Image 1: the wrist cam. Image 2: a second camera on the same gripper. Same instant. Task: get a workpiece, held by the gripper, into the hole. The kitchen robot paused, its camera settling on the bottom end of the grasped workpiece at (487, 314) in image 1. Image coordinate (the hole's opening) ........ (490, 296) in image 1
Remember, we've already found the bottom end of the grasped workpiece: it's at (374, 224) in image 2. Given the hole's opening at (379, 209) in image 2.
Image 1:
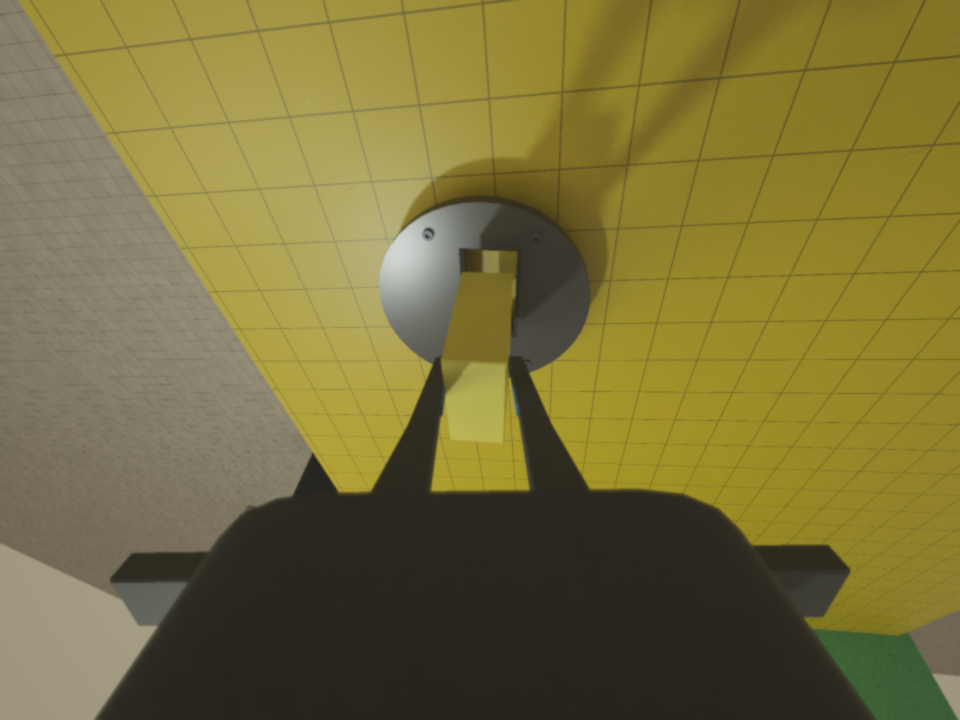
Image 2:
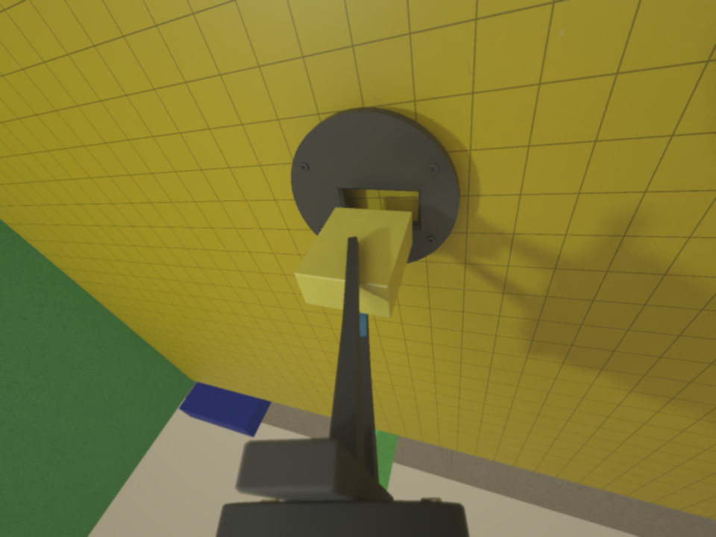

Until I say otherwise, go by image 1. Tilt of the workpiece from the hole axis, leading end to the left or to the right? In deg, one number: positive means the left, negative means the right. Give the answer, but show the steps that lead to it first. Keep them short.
Leading end at (487, 314)
50 mm back along its center line: (476, 399)
If it were straight, that would be at (476, 399)
The difference has a component of 0.2 px to the right
At about 2.82 px/mm, that's 0.2 / 2.82 = 0.1 mm
Its rear end leans asin(0.1 / 50) = 0° that way
Answer: 0
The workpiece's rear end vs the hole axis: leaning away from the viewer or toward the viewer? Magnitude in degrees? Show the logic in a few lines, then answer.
If it were straight, the workpiece would be seen about 37° from end-on
It's seen about 37° from end-on
Its rear end leans 37 - 37 = 0°
Answer: 0 degrees
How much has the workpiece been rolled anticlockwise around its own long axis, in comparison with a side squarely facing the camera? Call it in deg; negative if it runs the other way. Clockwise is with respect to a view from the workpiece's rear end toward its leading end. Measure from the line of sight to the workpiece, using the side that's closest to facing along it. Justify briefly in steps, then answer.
Across its leading end, its midline runs from (465, 313) to (510, 315)
Square to the camera, that would run from (465, 311) to (510, 317)
So it's rolled about 7° anticlockwise
Answer: 7
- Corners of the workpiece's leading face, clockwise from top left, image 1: (463, 272), (511, 273), (508, 350), (467, 348)
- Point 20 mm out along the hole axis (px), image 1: (486, 322)
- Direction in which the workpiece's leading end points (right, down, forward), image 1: [0.10, -0.68, 0.72]
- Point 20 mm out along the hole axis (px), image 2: (370, 229)
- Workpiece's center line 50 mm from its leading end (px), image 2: (344, 290)
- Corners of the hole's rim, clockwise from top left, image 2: (340, 190), (417, 193), (417, 228), (347, 223)
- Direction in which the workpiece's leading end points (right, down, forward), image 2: [0.30, -0.69, 0.66]
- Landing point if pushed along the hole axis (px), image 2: (381, 209)
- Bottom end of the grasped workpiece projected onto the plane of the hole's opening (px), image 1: (490, 294)
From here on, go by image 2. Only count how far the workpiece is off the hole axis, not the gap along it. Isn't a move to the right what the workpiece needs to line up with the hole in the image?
No
